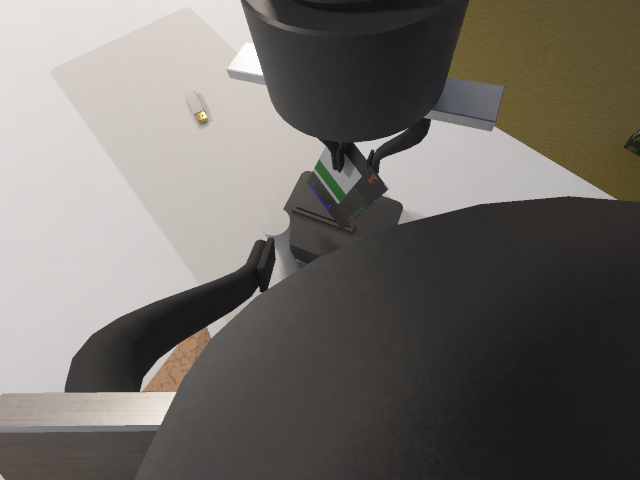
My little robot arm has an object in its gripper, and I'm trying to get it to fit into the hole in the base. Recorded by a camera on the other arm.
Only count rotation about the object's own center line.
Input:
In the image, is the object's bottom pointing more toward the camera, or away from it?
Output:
Away
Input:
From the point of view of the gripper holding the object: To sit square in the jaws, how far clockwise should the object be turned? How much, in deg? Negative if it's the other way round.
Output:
-29
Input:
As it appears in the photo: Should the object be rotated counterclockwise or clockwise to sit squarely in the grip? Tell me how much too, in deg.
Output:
29 deg counterclockwise
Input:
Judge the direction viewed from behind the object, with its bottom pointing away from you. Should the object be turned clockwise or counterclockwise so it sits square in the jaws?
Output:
Counterclockwise
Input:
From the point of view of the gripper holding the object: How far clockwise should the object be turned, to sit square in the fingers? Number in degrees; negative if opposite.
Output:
-29
